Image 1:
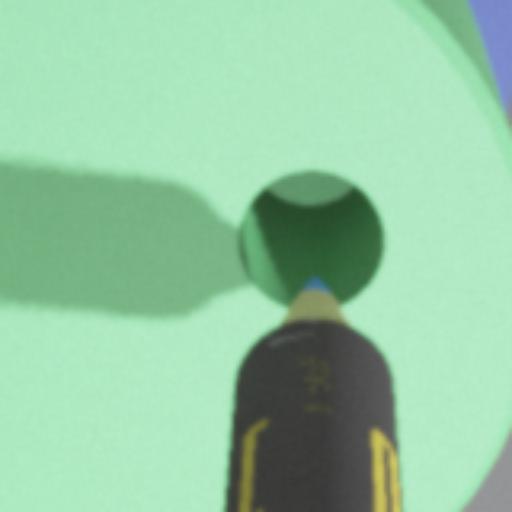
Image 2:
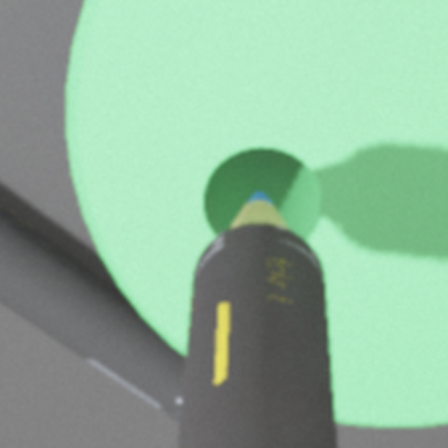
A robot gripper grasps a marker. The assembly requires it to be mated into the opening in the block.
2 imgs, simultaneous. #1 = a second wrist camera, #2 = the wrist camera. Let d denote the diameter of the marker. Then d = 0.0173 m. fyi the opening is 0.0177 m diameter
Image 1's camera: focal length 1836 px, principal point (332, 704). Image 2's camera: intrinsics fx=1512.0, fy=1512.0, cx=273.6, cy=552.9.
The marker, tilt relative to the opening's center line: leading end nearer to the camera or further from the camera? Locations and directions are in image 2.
further
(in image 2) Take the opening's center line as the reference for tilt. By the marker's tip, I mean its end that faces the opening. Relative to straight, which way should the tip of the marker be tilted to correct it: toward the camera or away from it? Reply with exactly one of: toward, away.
toward
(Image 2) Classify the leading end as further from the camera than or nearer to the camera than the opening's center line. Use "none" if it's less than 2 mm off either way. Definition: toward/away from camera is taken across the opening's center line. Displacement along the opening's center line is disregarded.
nearer
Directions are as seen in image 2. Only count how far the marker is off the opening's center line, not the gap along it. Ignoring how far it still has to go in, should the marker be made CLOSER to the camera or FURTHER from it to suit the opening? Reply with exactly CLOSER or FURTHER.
FURTHER
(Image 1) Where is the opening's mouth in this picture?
(311, 243)
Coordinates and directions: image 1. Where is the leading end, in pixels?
(315, 285)
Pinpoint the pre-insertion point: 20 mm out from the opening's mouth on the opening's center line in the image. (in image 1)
(313, 307)
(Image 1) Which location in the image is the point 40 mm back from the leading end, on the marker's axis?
(314, 450)
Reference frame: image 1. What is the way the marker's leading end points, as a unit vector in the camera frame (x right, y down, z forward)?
[0.00, -0.60, 0.80]
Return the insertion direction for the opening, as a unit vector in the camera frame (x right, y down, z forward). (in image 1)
[-0.02, -0.56, 0.83]
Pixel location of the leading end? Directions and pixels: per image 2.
(259, 197)
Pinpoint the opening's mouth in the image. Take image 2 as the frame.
(262, 203)
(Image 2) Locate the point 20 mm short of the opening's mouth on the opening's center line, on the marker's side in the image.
(260, 269)
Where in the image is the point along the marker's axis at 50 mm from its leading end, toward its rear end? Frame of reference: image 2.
(258, 373)
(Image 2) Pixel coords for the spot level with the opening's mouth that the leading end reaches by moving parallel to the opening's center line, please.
(260, 182)
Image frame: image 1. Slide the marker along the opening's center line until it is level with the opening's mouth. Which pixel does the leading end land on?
(314, 270)
